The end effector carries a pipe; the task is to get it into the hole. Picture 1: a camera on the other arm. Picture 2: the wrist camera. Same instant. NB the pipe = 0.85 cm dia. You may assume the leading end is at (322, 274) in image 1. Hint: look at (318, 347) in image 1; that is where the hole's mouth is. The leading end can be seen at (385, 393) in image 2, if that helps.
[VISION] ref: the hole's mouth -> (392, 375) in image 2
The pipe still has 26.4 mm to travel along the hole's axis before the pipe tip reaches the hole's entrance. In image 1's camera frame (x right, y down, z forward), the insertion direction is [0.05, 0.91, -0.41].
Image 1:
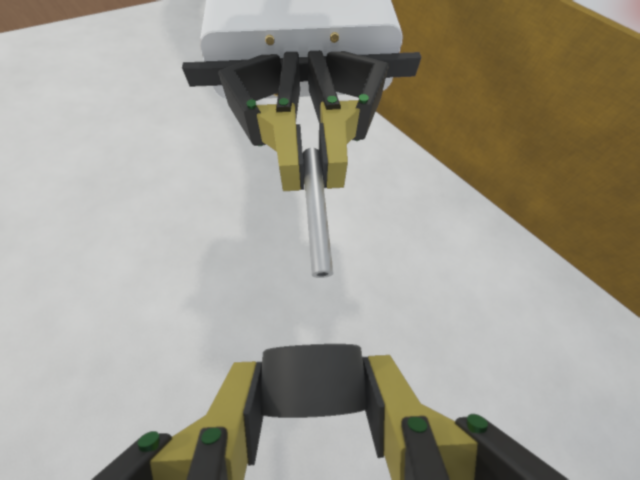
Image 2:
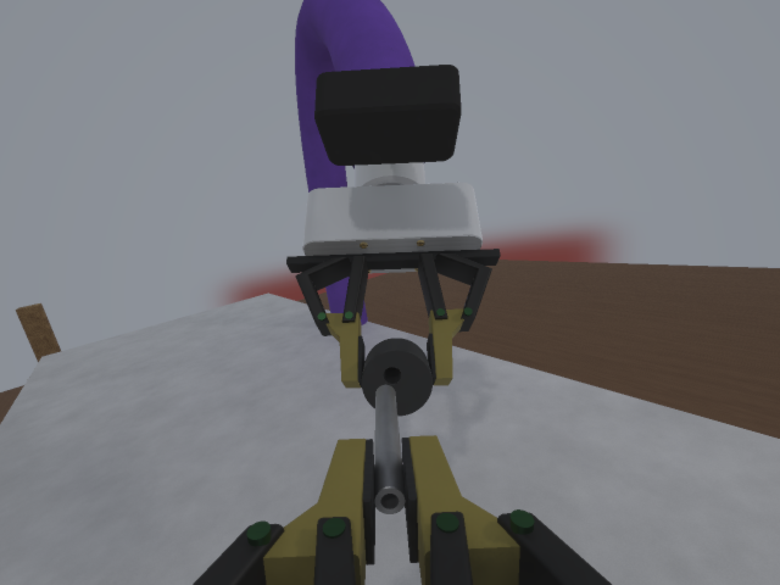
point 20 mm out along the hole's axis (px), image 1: (315, 292)
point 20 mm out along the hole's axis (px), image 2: (392, 392)
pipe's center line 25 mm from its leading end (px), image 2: (386, 426)
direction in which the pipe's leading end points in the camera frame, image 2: [-0.02, -0.20, 0.98]
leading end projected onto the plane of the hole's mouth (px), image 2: (386, 371)
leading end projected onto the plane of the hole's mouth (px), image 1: (326, 346)

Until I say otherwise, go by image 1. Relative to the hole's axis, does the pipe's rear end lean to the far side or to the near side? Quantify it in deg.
far side, 2°

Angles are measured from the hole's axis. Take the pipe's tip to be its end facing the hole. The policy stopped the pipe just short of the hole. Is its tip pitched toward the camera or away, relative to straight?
Its tip is pitched toward the camera.

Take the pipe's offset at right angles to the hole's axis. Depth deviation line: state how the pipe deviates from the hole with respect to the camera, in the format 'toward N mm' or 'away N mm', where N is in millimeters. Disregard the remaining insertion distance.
toward 2.3 mm

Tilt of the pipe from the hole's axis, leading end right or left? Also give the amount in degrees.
right, 2°

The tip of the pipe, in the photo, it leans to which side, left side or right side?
right
